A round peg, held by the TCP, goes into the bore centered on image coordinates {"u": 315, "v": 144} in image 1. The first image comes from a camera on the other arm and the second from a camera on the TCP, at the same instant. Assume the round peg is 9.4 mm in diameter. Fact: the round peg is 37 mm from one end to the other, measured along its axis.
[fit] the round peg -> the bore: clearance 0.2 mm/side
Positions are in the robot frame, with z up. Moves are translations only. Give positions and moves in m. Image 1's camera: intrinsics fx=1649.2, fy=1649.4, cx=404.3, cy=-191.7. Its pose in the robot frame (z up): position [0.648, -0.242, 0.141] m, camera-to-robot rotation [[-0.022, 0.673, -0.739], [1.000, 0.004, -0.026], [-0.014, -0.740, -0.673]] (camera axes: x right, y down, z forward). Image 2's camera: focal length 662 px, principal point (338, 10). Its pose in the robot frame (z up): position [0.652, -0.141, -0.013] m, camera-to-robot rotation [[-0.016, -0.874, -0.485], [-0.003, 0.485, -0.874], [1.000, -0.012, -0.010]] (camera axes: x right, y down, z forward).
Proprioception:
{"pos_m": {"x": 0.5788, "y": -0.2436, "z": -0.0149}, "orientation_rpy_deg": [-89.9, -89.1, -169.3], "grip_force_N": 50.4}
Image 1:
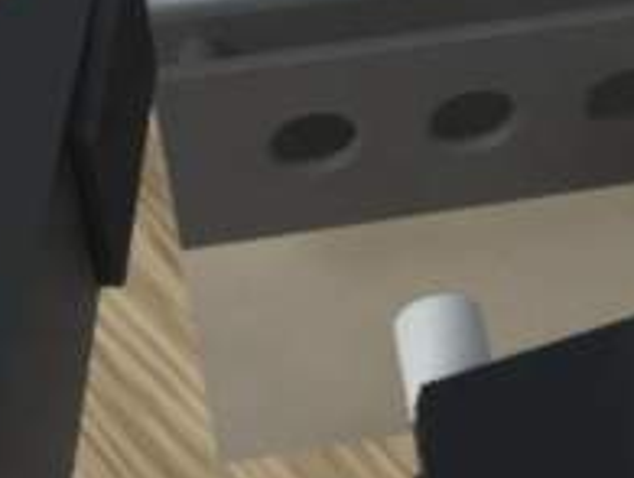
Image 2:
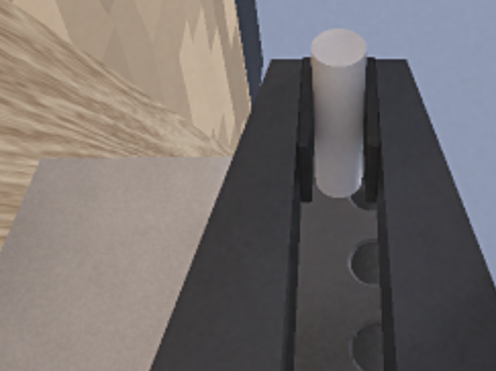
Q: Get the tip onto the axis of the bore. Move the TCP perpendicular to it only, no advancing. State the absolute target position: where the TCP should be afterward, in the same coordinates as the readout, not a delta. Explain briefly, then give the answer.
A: Now at {"x": 0.5788, "y": -0.2436, "z": -0.0149}
Move by {"x": 0.0019, "y": -0.0101, "z": 0.0071}
x: 0.5788 + 0.0019 = 0.5807
y: -0.2436 - 0.0101 = -0.2537
z: -0.0149 + 0.0071 = -0.0078
So: {"x": 0.5807, "y": -0.2537, "z": -0.0078}
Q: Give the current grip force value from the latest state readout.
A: 50.4 N
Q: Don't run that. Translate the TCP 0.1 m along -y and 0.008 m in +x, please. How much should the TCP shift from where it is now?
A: {"x": 0.0080, "y": -0.1000, "z": 0.0000}
